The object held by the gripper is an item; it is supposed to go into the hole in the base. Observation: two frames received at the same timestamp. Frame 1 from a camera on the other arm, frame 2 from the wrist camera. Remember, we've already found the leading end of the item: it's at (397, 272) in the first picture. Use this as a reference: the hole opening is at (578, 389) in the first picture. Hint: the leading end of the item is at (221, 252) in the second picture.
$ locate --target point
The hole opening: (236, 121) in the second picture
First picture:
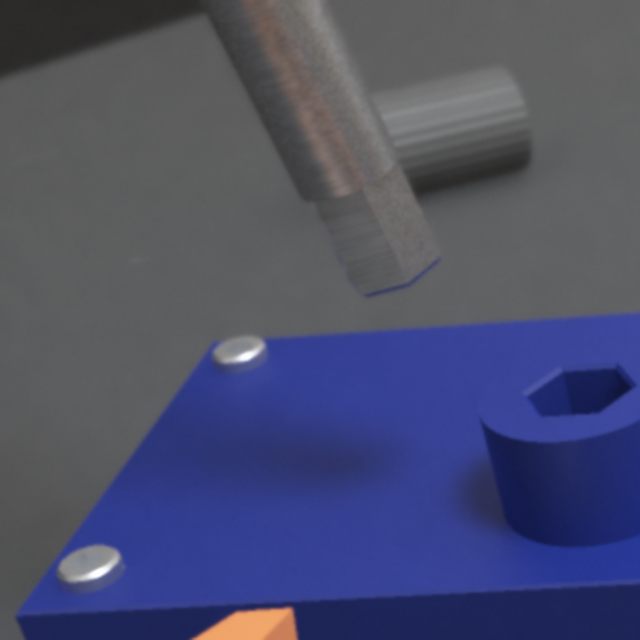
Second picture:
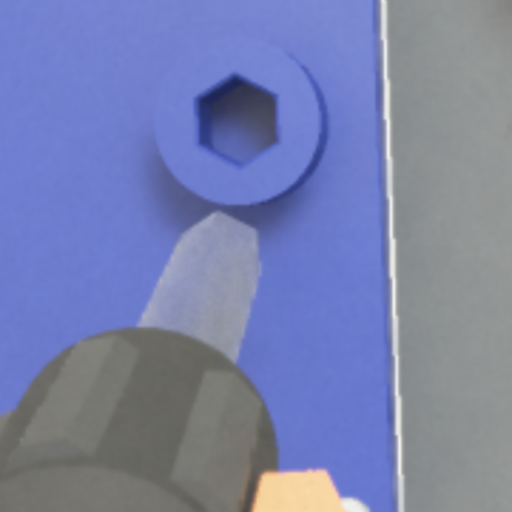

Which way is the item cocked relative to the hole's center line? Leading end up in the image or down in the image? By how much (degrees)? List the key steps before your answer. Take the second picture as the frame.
Leading end at (221, 252)
50 mm back along its center line: (177, 369)
If it were straight, that would be at (143, 265)
The difference has a component of 104.3 px down in the image
At about 11.7 px/mm, that's 104.3 / 11.7 = 8.9 mm
Its back end leans asin(8.9 / 50) = 10° that way, so its leading end points up in the image
Answer: Up, 10 degrees

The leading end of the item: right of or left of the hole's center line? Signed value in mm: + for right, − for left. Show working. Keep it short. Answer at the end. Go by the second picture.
Leading end at (221, 252), hole at (236, 121)
Gap along the axis ≈ 12.6 mm
Pushed straight in, it lands at (236, 249)
Its miss has a component of 1.9 px left
Scale that way ≈ 8.84 px/mm
Offset = 1.9 / 8.84 = 0.2 mm
Answer: -0.2

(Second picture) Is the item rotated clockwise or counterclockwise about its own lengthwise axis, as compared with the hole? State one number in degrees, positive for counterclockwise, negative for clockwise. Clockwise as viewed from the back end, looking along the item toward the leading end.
2

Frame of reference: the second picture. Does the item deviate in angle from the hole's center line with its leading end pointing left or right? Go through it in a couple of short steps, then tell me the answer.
Leading end at (221, 252)
50 mm back along its center line: (177, 369)
If it were straight, that would be at (143, 265)
The difference has a component of 31.1 px right
At about 11.65 px/mm, that's 31.1 / 11.65 = 2.7 mm
Its back end leans asin(2.7 / 50) = 3° that way, so its leading end points left
Answer: Left

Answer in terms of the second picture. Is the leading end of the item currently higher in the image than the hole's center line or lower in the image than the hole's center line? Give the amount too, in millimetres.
Lower, 14.4 mm

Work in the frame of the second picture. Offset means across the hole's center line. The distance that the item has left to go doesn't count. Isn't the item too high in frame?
No
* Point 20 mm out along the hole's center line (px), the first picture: (534, 187)
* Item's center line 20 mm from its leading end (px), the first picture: (297, 69)
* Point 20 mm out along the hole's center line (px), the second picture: (212, 114)
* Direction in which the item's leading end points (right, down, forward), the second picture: [-0.03, -0.28, 0.96]
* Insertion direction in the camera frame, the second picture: [0.03, -0.11, 0.99]
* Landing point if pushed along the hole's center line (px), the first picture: (430, 395)
